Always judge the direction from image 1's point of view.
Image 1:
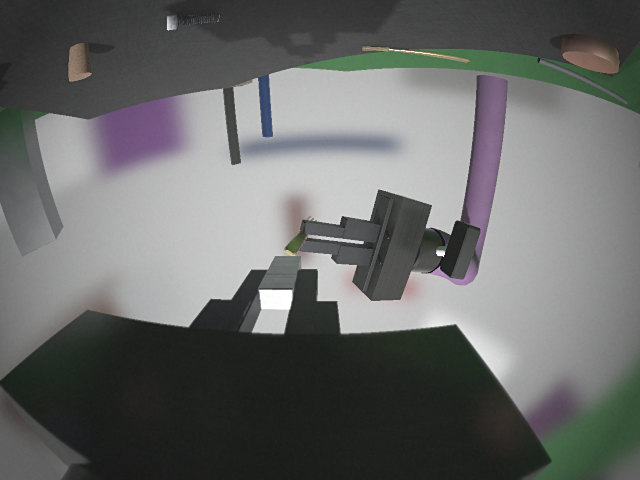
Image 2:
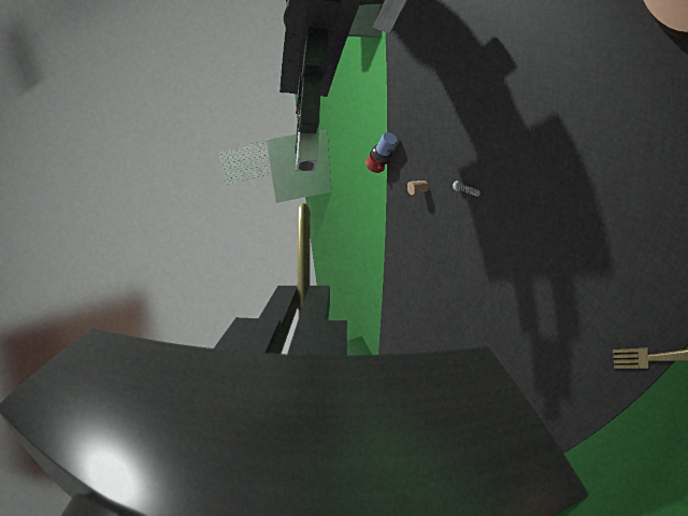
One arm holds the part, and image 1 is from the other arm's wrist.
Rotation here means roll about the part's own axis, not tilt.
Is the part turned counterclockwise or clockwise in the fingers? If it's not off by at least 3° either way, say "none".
Clockwise
